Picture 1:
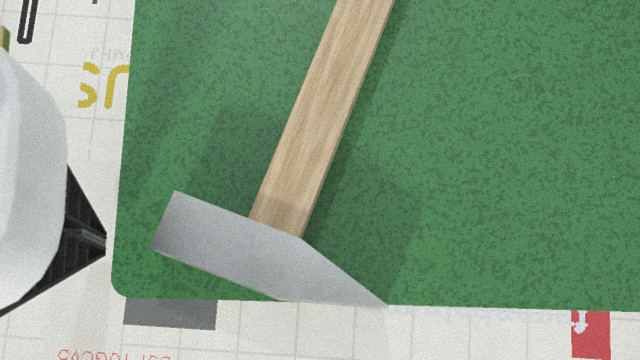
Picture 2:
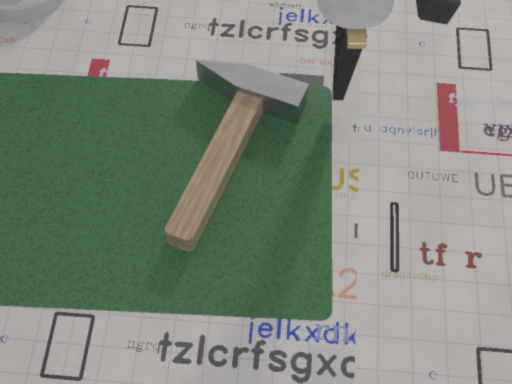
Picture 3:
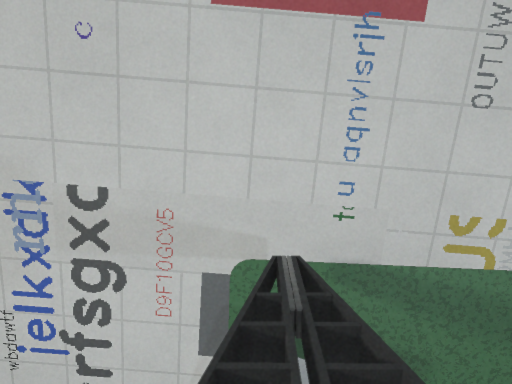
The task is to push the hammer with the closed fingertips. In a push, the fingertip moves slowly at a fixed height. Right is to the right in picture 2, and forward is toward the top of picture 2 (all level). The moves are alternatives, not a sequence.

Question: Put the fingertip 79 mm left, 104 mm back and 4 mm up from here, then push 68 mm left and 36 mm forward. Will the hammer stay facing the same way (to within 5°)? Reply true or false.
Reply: false

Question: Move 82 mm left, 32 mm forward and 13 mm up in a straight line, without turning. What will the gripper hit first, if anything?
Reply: The hammer

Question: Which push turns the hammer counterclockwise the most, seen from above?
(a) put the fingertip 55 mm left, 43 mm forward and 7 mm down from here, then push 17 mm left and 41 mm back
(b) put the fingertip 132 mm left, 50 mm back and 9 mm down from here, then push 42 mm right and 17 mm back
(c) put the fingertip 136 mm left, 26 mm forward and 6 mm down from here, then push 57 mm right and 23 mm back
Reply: (b)

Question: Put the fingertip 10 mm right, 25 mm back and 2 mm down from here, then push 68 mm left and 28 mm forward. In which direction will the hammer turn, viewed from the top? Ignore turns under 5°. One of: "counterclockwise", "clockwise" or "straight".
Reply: counterclockwise

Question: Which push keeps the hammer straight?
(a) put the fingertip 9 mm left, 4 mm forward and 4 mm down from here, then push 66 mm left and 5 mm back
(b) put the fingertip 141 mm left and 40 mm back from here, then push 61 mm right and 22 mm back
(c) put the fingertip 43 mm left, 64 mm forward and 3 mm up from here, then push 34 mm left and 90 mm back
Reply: (a)

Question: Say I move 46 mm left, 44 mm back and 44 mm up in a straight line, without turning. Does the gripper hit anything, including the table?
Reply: No.

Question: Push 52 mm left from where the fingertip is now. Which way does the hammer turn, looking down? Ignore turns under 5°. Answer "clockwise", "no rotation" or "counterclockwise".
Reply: no rotation
